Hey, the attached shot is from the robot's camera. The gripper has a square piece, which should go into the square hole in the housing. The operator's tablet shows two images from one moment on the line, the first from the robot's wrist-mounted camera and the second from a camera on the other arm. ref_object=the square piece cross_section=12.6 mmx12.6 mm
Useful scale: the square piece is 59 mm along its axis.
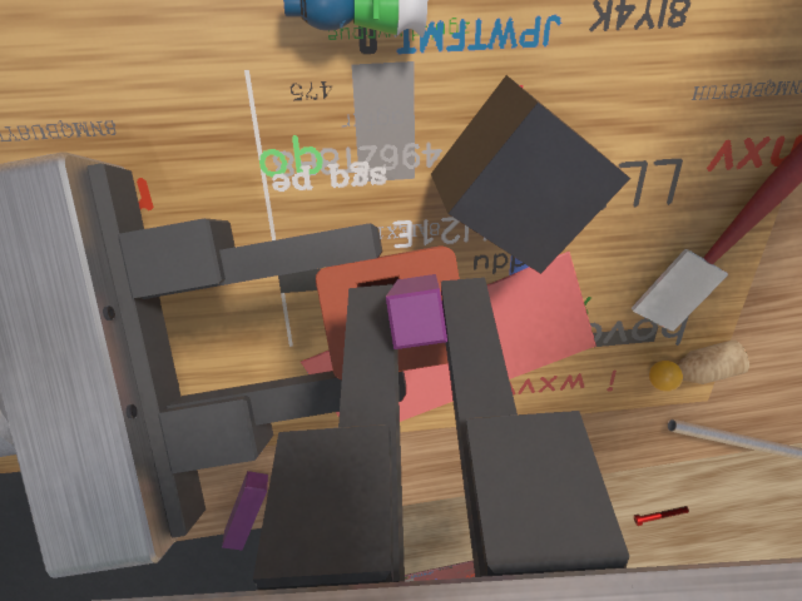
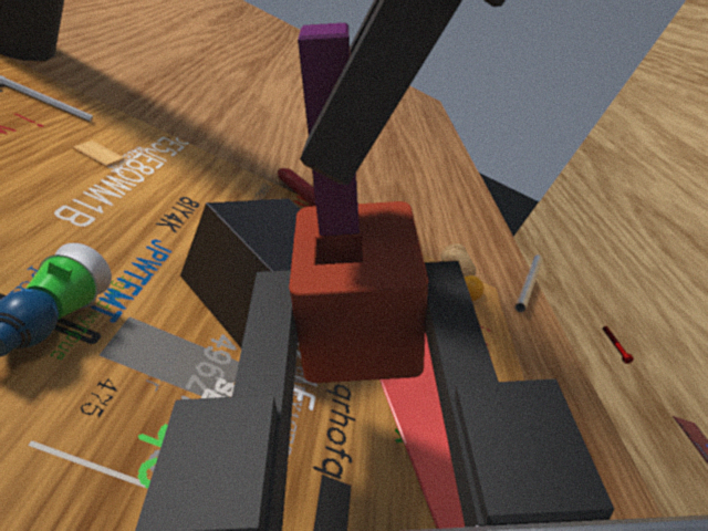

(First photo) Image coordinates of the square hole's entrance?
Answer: (381, 301)
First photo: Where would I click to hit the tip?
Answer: (419, 295)
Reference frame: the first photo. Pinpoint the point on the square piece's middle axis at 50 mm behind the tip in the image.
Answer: (417, 314)
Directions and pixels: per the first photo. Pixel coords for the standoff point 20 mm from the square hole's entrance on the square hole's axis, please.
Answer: (375, 308)
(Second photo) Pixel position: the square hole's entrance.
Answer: (339, 249)
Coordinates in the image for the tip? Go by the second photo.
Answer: (339, 225)
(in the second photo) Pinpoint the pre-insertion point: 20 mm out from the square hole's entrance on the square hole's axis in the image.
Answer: (334, 190)
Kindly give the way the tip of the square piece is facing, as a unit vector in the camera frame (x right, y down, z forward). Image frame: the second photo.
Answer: [0.06, 0.79, 0.61]
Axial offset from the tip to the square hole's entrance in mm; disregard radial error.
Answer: 0.1 mm
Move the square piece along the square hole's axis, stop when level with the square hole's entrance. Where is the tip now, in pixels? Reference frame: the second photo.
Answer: (339, 225)
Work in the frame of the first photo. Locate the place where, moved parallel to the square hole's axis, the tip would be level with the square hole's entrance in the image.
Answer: (419, 295)
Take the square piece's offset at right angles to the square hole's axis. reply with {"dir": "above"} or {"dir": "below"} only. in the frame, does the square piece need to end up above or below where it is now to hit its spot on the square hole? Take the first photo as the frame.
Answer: {"dir": "below"}
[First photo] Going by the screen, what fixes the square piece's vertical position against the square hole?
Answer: Bring it lower
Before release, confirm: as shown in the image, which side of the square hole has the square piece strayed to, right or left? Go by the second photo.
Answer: Right
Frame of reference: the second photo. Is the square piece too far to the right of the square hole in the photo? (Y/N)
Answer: Y
